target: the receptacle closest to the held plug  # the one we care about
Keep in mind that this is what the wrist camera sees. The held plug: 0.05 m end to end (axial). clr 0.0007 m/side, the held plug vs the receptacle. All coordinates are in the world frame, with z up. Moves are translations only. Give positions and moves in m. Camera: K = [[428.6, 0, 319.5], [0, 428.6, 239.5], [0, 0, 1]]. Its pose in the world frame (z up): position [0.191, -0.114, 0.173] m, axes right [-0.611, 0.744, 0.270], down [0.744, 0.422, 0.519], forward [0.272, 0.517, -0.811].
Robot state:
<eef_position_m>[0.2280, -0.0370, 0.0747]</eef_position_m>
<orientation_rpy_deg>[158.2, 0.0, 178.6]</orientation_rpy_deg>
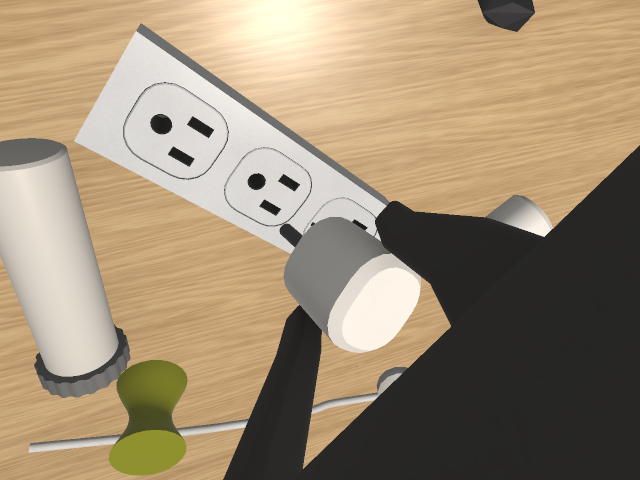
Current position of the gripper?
[0.2280, -0.0370, 0.0747]
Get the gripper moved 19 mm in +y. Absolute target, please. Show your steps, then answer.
Now at [0.2280, -0.0370, 0.0747]
Move by [0.0000, 0.0190, 0.0000]
x: 0.2280 + 0.0000 = 0.2280
y: -0.0370 + 0.0190 = -0.0180
z: 0.0747 + 0.0000 = 0.0747
So: [0.2280, -0.0180, 0.0747]
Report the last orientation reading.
[158.2, 0.0, 178.6]
